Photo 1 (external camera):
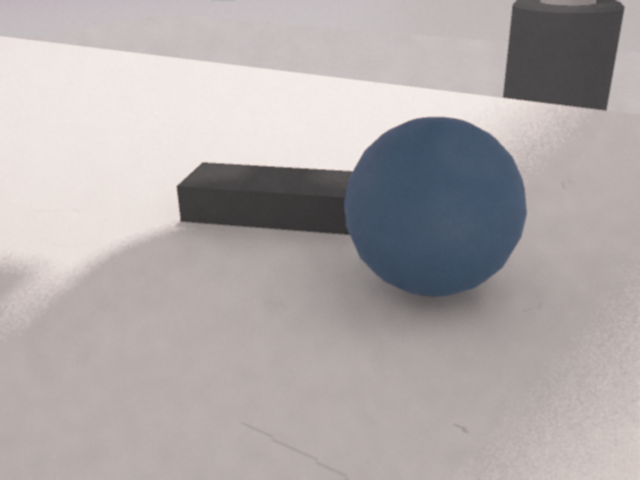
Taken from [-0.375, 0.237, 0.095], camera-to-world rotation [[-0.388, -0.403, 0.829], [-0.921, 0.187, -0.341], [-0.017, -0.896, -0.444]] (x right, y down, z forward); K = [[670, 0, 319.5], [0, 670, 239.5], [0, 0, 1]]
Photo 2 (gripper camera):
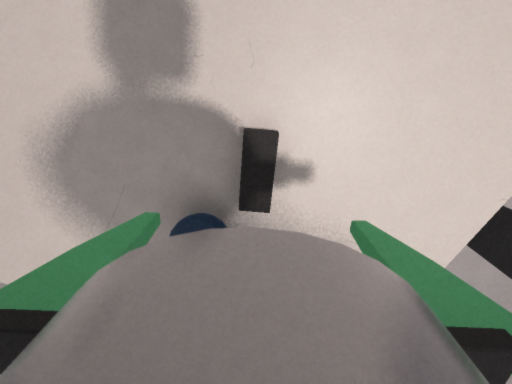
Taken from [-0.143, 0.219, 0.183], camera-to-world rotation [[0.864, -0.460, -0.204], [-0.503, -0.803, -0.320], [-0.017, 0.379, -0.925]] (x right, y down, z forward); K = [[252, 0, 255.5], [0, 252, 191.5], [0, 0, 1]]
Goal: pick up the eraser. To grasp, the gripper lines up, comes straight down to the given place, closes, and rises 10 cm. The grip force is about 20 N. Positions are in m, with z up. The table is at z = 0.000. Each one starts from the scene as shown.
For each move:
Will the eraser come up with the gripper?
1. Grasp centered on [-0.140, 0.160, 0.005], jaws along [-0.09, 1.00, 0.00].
No
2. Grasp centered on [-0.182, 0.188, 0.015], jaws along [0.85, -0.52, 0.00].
No
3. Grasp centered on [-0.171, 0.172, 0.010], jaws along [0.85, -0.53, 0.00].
Yes
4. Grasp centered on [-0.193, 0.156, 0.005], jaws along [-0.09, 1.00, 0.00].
No
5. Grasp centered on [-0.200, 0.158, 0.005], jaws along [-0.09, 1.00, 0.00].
No
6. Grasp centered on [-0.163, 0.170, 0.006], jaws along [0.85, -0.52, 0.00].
Yes
